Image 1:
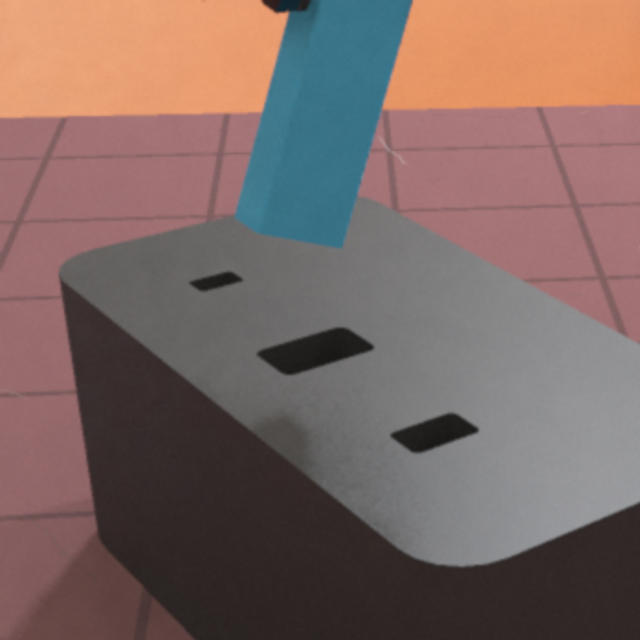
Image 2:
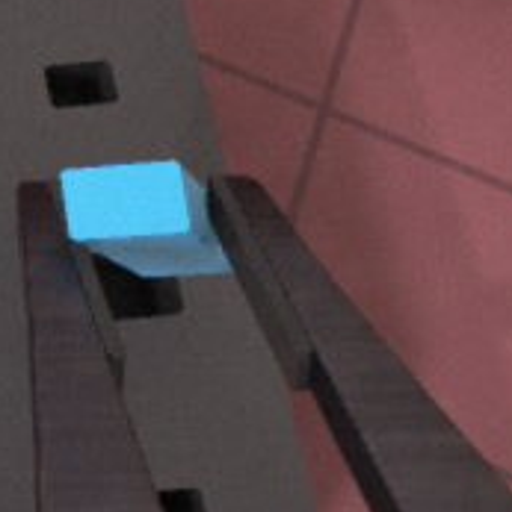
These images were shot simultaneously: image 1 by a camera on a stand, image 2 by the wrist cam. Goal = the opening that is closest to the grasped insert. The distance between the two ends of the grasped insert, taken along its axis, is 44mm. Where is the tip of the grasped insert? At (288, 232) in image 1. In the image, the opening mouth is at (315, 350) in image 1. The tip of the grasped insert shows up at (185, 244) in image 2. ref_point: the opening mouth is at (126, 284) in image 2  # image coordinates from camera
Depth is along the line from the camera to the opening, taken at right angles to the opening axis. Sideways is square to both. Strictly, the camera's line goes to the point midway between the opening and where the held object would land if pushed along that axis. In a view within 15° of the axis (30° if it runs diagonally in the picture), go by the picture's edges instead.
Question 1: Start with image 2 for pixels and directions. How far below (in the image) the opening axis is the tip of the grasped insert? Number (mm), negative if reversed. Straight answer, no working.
-0.6

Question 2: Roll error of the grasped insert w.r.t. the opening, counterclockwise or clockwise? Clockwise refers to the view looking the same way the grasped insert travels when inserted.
Clockwise

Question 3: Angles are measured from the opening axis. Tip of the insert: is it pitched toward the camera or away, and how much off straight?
Away, 20°

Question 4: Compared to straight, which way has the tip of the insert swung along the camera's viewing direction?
Away from the camera

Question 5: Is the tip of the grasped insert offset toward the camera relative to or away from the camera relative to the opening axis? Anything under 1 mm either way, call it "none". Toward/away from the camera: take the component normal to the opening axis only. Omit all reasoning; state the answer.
Away

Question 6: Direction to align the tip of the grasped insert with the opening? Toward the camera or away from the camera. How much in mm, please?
Toward, 4.4 mm
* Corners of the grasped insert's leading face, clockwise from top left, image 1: (232, 216), (317, 232), (344, 249), (257, 233)
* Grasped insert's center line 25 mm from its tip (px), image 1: (346, 24)
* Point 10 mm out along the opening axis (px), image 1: (311, 277)
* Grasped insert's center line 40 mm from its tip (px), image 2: (131, 205)
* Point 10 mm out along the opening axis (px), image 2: (144, 274)
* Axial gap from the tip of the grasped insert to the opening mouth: 17.5 mm
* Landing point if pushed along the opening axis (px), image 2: (151, 264)
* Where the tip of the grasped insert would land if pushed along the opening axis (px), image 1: (298, 364)
